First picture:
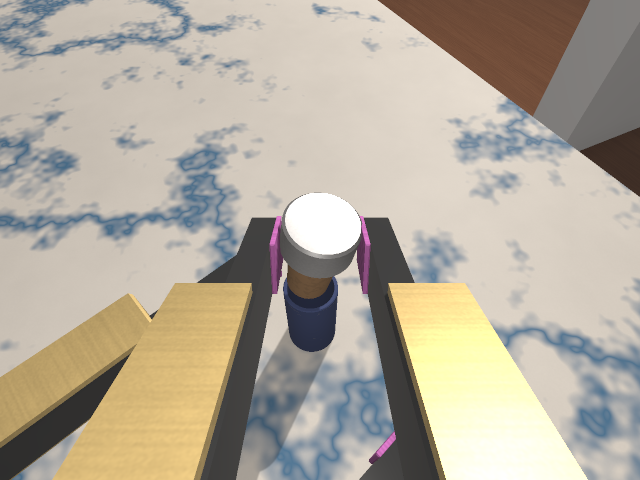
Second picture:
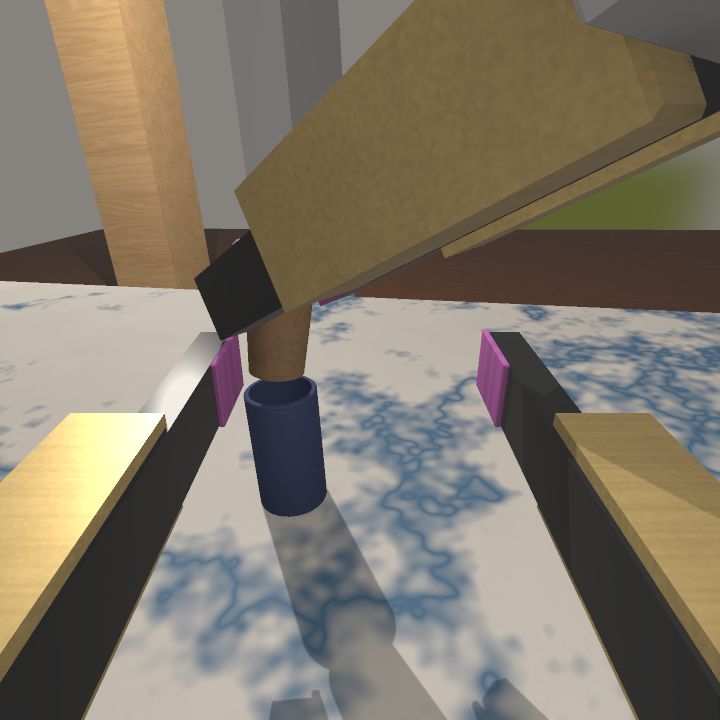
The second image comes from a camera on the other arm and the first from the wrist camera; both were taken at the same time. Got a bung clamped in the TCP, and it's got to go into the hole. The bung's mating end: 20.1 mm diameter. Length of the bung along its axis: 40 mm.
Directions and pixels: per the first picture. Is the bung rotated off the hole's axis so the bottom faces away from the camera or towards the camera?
away
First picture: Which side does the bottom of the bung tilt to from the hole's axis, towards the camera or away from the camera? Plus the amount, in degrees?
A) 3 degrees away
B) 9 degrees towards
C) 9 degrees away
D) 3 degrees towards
A
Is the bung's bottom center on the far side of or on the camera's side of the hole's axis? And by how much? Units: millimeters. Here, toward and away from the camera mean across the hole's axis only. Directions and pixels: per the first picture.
camera's side, 0.7 mm
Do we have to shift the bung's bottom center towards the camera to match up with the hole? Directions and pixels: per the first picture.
no
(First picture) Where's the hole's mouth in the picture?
(310, 287)
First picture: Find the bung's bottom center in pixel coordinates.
(307, 279)
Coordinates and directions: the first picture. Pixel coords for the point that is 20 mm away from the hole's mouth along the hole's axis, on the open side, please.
(309, 261)
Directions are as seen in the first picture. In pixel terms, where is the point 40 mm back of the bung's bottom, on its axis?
(323, 222)
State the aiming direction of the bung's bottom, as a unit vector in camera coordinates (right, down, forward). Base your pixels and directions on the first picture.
[-0.16, 0.56, 0.81]
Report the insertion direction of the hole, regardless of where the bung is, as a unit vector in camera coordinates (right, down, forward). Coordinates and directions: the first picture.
[0.00, 0.61, 0.79]
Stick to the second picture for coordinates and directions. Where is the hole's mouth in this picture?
(280, 389)
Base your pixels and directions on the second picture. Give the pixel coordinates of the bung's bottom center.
(276, 370)
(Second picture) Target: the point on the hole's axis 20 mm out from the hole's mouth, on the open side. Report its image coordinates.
(272, 332)
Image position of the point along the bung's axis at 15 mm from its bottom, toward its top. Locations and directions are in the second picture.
(278, 326)
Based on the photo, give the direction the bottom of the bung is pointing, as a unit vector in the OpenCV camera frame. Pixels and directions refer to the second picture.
[-0.09, 0.94, 0.33]
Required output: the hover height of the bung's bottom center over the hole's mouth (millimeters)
7.4 mm
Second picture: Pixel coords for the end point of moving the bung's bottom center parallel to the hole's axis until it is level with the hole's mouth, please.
(279, 391)
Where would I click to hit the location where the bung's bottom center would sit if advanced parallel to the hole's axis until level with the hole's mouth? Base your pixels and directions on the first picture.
(308, 288)
